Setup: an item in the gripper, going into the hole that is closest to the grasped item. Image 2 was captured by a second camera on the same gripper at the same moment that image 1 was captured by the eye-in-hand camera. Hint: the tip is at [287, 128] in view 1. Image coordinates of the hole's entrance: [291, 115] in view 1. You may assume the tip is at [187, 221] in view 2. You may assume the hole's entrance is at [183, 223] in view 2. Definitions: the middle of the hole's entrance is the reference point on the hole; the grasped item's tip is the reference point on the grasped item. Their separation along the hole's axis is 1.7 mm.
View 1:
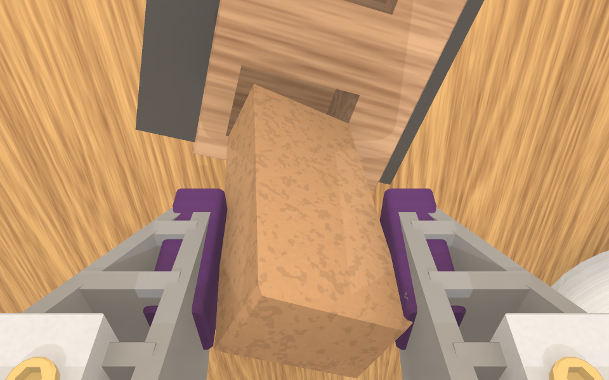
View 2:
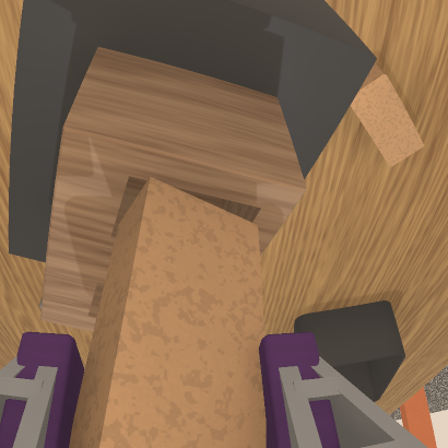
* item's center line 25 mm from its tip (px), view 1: [296, 195]
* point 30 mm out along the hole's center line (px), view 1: [294, 195]
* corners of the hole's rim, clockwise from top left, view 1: [241, 64], [360, 95], [334, 159], [225, 135]
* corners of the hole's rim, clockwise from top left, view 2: [129, 175], [261, 208], [227, 261], [110, 236]
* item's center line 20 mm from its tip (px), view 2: [180, 304]
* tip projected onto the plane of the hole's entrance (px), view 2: [187, 215]
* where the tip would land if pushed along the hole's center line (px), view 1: [287, 124]

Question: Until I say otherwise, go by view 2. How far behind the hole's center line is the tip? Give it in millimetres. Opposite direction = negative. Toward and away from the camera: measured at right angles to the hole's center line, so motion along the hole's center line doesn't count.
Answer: -2.4

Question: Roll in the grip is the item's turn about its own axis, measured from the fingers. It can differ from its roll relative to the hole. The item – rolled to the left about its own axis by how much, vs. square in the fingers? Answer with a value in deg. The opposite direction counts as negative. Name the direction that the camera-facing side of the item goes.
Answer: -28

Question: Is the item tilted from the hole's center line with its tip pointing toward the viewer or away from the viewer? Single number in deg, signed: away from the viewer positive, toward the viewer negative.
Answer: 1

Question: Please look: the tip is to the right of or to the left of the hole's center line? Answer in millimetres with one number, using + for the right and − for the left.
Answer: 0.9

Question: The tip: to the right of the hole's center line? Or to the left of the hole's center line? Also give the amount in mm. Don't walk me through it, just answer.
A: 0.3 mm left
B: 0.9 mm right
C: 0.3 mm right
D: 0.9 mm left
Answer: B

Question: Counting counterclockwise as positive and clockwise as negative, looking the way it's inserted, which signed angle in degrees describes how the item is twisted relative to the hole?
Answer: -11°

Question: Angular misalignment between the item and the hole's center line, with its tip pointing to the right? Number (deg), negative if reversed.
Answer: 3

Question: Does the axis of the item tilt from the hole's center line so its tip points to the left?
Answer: no
